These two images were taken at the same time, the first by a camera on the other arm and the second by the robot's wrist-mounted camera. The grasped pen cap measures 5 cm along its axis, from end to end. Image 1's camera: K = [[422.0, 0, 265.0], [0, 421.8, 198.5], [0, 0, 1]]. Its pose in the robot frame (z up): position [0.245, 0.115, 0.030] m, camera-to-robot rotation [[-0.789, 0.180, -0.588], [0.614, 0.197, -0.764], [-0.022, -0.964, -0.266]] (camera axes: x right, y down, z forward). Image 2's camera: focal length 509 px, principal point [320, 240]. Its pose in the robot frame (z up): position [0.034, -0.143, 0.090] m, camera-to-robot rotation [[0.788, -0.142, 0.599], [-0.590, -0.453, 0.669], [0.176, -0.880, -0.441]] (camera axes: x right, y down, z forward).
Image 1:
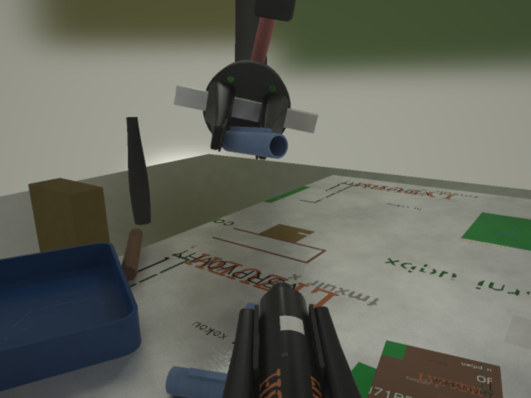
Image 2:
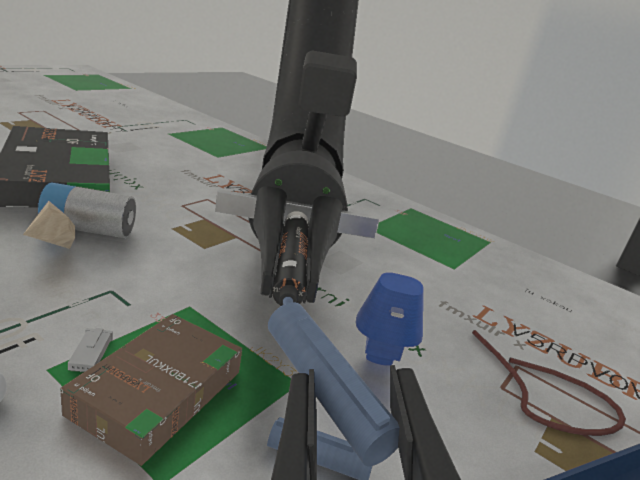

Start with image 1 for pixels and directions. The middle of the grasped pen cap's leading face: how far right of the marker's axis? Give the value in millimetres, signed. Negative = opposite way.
5
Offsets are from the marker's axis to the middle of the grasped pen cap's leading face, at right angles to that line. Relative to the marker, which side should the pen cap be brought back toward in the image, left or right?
Left
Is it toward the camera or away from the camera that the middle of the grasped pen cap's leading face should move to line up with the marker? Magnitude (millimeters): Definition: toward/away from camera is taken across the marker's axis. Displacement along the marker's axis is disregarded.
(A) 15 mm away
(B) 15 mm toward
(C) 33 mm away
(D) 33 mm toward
C
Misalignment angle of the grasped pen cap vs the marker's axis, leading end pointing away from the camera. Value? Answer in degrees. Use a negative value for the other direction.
-6
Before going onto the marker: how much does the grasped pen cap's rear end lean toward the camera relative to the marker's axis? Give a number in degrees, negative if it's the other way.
-6
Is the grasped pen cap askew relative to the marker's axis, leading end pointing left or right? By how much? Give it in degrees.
33 degrees right
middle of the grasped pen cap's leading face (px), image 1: [278, 146]
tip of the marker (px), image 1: [280, 284]
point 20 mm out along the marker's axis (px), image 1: [278, 257]
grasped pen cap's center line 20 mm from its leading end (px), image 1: [256, 143]
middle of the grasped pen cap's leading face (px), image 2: [285, 318]
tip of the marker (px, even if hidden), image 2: [287, 306]
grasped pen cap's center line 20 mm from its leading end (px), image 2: [319, 362]
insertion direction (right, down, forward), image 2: [-0.01, -0.35, 0.94]
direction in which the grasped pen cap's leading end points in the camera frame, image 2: [-0.52, -0.51, 0.69]
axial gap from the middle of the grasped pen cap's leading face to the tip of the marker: 70 mm
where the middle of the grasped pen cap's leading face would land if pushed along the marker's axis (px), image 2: [294, 238]
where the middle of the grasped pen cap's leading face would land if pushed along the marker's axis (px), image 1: [286, 198]
